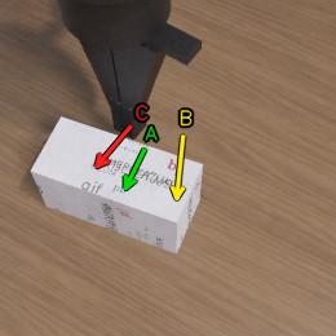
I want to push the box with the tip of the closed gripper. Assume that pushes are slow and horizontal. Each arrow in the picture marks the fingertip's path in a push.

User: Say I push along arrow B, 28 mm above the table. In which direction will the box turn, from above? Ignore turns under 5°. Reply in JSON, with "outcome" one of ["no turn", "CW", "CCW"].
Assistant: {"outcome": "CW"}
